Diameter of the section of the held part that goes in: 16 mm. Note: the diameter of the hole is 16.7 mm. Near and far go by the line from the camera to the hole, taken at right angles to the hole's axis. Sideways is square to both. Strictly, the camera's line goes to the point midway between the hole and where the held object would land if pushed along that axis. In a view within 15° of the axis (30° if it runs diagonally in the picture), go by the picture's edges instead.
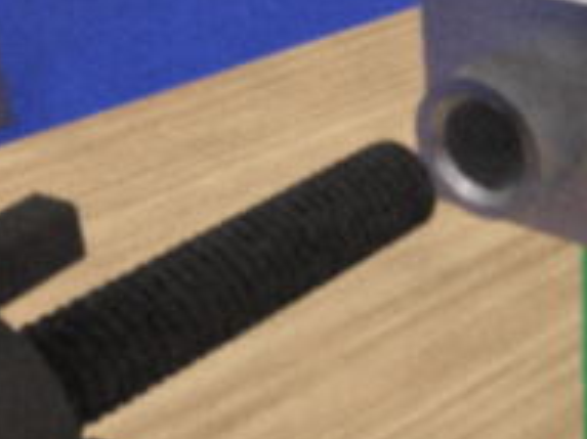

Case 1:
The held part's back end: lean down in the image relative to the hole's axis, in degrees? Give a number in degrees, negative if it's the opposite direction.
-2
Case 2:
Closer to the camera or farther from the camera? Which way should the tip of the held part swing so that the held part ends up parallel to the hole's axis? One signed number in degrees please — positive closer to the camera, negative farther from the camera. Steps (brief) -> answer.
If it were straight, the held part would be seen about 48° from end-on
It's seen about 50° from end-on
Its back end leans 50 - 48 = 2° farther from the camera, so its tip points closer to the camera
So: -2
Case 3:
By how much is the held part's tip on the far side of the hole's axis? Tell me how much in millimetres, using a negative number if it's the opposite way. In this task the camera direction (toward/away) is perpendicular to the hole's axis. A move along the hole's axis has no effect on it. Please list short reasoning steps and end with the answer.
Tip at (402, 182), hole at (476, 150)
Gap along the axis ≈ 11.1 mm
Pushed straight in, it lands at (443, 156)
Its miss has a component of 30.6 px farther from the camera
Scale that way ≈ 4.21 px/mm
Offset = 30.6 / 4.21 = 7.3 mm
So: 7.3
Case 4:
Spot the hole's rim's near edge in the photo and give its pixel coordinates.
(507, 131)
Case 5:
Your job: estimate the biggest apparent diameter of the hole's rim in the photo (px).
101
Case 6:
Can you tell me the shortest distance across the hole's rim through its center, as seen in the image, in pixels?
71
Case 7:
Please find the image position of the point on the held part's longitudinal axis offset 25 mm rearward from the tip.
(290, 245)
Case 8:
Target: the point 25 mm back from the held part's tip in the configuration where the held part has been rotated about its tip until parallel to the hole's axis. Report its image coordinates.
(296, 248)
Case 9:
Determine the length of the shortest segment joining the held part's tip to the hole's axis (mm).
7.6
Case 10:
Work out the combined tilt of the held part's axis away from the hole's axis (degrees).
3
